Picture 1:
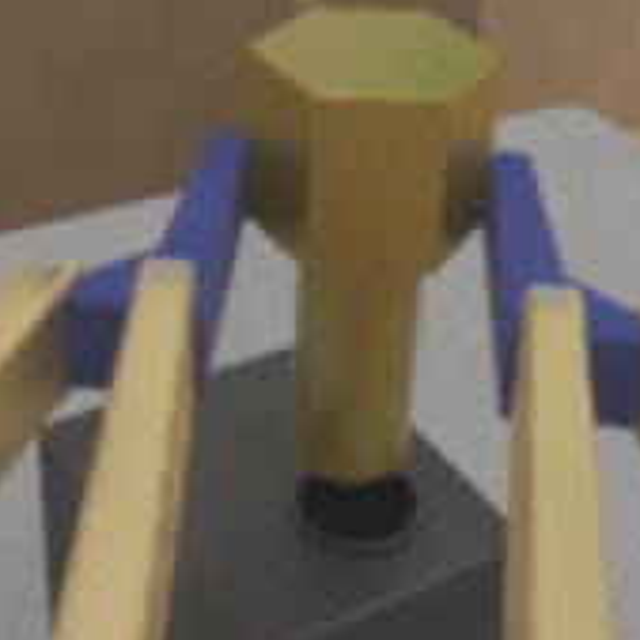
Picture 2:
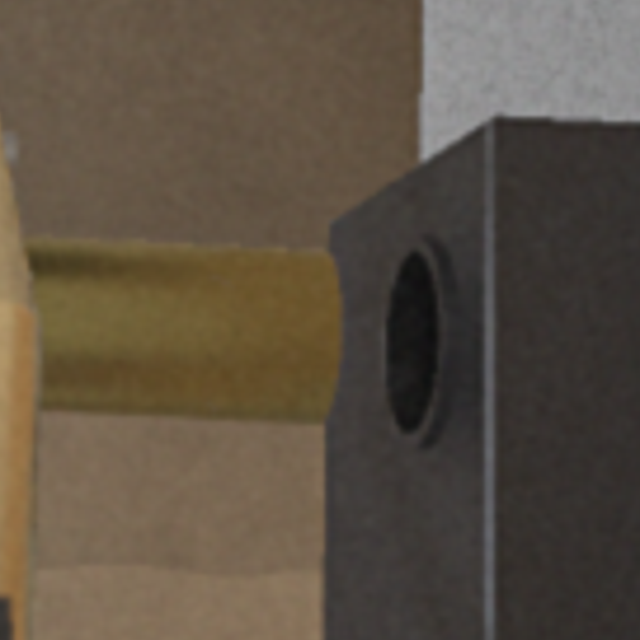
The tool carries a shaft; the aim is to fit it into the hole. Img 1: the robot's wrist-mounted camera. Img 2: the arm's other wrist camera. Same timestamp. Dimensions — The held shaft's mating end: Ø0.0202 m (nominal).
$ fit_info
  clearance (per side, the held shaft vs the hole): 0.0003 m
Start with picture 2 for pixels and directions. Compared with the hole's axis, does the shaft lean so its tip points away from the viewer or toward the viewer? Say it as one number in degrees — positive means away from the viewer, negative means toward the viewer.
0
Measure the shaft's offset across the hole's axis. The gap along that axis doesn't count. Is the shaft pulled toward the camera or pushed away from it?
pushed
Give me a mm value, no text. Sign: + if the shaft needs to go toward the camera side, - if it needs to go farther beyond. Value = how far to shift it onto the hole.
4.4
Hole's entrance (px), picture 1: (357, 498)
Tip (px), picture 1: (348, 441)
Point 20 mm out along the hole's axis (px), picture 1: (364, 404)
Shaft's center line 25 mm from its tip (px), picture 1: (357, 319)
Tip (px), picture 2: (319, 338)
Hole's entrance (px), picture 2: (410, 342)
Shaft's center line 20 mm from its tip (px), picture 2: (143, 329)
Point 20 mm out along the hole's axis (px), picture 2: (230, 333)
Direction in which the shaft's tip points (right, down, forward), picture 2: [1.00, 0.05, -0.02]
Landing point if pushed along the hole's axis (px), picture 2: (399, 342)
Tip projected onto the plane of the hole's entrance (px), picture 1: (345, 482)
